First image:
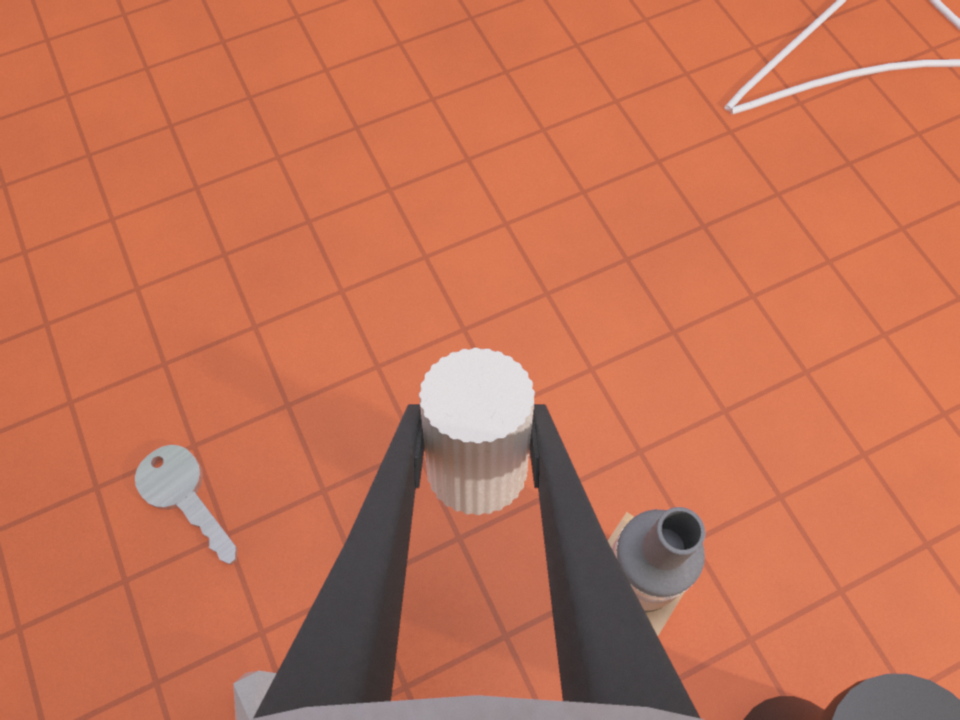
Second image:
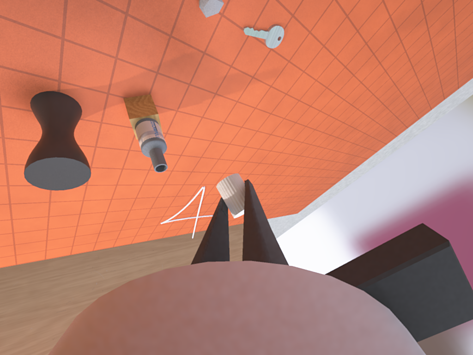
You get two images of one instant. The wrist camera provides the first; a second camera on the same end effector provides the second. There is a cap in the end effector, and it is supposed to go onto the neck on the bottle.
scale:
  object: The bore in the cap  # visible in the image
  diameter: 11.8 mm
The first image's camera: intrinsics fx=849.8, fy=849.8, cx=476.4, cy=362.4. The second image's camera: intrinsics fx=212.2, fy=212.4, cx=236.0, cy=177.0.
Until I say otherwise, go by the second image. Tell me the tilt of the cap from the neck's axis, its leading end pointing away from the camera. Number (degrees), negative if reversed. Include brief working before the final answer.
If it were straight, the cap would be seen about 61° from end-on
It's seen about 73° from end-on
Its rear end leans 73 - 61 = 12° farther from the camera, so its leading end points closer to the camera
Final answer: -12

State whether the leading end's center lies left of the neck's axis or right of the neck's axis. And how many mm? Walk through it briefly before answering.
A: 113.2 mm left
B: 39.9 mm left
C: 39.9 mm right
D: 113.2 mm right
Leading end at (227, 180), neck at (161, 168)
Gap along the axis ≈ 44.3 mm
Pushed straight on, it lands at (204, 134)
Its miss has a component of 52.7 px right
Scale that way ≈ 1.32 px/mm
Offset = 52.7 / 1.32 = 39.9 mm
Final answer: C

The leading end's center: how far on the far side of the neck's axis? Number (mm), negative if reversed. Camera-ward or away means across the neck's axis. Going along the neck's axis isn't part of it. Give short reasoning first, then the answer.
The second image: leading end at (227, 180), neck at (161, 168)
The first image: leading end at (476, 469), neck at (681, 530)
Let g be the gap along the axis, d the offset away from the second image's camera, and s the offset to the right in the second image
s ≈ 40.0 mm
In the second image it looks 19.6 mm out along the axis: 0.79 g + 0.61 d - 0.09 s = 19.6
In the first image it looks -16.0 mm out along the axis: 0.32 g + 0.89 d - 0.32 s = -16.0
Solving: g = 44.5 mm, d = -19.6 mm
Final answer: -19.6

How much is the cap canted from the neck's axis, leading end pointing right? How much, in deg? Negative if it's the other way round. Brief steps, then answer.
Leading end at (227, 180)
10 mm back along its center line: (235, 193)
If it were straight, that would be at (234, 193)
The difference has a component of 1.4 px right
At about 1.55 px/mm, that's 1.4 / 1.55 = 0.9 mm
Its rear end leans asin(0.9 / 10) = 5° that way, so its leading end points left
Final answer: -5

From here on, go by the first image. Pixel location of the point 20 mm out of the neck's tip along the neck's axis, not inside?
(703, 506)

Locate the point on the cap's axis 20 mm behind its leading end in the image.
(476, 404)

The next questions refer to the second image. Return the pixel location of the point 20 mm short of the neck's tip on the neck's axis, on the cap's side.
(167, 188)

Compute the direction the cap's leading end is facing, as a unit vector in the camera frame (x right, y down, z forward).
[-0.50, -0.82, 0.28]

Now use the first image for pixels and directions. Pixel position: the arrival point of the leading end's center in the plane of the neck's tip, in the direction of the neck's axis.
(477, 530)

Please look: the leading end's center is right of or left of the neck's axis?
left
